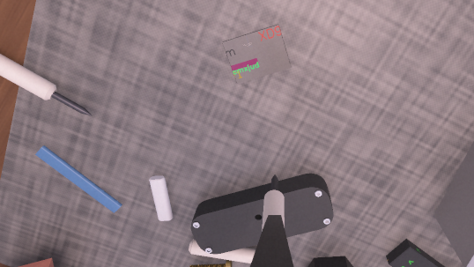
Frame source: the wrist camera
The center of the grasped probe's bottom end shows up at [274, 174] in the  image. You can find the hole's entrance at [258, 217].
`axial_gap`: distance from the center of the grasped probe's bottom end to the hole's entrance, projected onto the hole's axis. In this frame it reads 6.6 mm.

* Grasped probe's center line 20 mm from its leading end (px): [274, 193]
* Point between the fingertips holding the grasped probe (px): [275, 236]
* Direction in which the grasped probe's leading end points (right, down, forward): [0.00, -0.45, 0.89]
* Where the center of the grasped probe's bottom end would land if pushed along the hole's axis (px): [275, 169]

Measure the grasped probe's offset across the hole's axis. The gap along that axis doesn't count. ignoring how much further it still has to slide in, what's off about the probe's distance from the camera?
it's too close

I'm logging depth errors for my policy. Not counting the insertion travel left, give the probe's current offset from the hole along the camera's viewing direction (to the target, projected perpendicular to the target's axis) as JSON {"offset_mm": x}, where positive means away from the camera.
{"offset_mm": -35}

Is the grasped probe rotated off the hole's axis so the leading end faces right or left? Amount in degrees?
0 degrees

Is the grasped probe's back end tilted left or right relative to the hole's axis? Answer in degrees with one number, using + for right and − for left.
0
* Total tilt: 0 degrees
